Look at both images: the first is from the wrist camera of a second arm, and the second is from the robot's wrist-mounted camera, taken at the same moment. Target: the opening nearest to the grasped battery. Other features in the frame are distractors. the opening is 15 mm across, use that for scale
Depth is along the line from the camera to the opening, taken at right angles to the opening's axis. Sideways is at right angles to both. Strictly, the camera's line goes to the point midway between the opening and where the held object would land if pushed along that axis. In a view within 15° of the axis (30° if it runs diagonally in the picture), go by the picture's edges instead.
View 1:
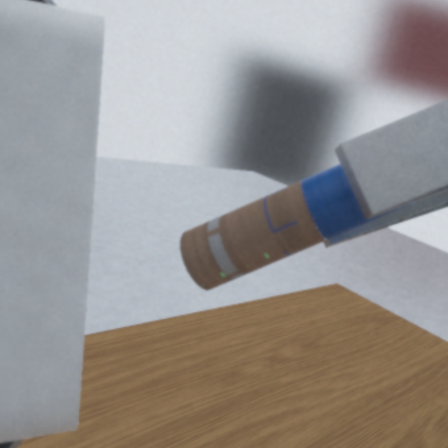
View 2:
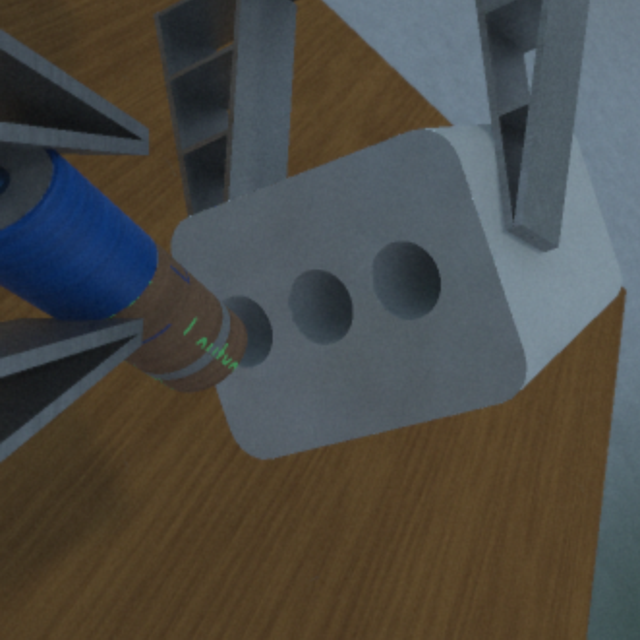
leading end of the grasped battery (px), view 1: (197, 260)
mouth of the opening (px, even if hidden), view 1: (87, 234)
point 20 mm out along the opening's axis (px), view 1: (189, 234)
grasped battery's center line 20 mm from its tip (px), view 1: (277, 226)
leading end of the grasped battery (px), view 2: (203, 350)
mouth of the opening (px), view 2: (320, 307)
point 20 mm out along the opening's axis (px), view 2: (239, 341)
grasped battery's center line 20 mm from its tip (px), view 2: (138, 301)
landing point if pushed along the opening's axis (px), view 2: (296, 312)
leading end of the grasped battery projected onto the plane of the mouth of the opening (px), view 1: (85, 262)

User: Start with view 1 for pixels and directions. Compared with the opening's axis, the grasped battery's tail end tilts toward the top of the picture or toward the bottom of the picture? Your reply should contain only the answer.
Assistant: up

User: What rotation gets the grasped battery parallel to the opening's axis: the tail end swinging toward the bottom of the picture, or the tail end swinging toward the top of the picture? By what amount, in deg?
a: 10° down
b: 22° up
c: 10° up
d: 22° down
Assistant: d

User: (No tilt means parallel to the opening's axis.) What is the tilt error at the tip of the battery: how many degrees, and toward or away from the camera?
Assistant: 37° away from the camera

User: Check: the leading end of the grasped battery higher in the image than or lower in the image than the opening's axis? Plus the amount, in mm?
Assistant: 5.8 mm lower

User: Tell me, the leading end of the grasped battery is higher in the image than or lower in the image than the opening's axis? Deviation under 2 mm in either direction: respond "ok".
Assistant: lower
